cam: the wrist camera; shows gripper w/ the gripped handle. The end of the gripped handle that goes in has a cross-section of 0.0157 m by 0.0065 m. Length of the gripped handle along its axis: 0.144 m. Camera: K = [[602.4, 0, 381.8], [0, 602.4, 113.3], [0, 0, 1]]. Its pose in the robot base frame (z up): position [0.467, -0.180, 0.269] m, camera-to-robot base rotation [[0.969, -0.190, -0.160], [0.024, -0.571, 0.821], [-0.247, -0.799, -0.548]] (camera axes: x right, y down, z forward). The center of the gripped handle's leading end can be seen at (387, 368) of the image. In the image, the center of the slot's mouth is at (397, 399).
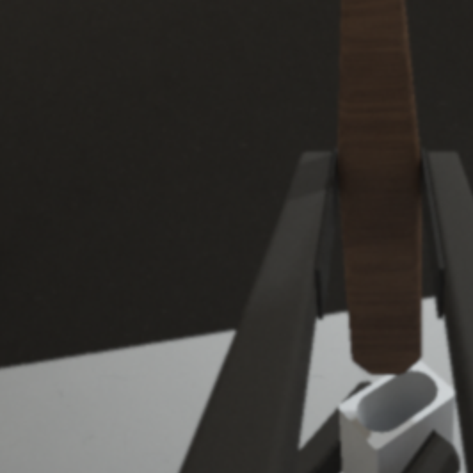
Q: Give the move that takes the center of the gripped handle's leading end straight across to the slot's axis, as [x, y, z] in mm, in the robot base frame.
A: [2.3, -0.9, -0.3]
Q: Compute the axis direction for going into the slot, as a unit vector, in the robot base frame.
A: [-0.22, -0.21, -0.95]
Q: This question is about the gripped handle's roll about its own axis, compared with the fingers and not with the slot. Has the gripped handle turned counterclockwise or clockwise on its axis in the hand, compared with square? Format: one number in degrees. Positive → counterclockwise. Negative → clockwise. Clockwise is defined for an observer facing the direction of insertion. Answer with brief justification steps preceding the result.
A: Across its leading end, its midline runs from (366, 368) to (408, 367)
Square in the fingers, that would run from (366, 368) to (408, 367)
So it's rolled about 0°
Answer: 0
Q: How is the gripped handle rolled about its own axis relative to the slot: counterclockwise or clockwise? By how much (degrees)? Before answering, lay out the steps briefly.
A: Across its leading end, its midline runs from (366, 368) to (408, 367)
Matched to the slot, that would run from (370, 378) to (403, 357)
So it's rolled about 38° clockwise
Answer: 38 degrees clockwise
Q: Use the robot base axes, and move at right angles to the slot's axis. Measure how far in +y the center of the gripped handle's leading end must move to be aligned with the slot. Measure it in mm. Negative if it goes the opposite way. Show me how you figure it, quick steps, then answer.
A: Move right ≈ 2.3 mm, along [0.97, 0.02, -0.23]
Move away from the camera ≈ -1.0 mm, along [-0.07, 0.98, -0.20]
y: 2.3 × 0.02 + -1.0 × 0.98 = -0.9 mm
Answer: -0.9
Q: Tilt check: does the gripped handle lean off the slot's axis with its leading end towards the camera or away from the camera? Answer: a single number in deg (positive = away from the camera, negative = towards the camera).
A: 1
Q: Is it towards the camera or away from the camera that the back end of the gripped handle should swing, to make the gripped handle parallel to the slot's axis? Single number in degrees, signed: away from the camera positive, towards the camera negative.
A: 1
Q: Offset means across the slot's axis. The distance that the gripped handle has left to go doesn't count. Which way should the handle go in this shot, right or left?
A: It should go right.
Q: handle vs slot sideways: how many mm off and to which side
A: 2.3 mm, left
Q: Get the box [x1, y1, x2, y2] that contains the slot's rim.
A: [356, 370, 437, 432]
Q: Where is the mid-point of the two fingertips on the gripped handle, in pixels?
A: (379, 167)
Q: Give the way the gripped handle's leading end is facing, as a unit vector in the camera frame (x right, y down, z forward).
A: [0.03, 0.92, 0.39]
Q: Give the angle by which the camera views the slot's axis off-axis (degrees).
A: 42
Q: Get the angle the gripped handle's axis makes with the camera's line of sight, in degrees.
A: 44
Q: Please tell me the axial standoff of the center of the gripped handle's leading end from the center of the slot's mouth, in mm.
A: 8.4
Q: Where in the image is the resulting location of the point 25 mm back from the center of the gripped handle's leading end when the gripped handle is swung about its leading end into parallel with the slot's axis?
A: (385, 275)
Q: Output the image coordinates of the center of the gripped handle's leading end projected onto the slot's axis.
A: (397, 371)
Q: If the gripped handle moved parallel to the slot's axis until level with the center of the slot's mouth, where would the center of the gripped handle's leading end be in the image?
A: (387, 396)
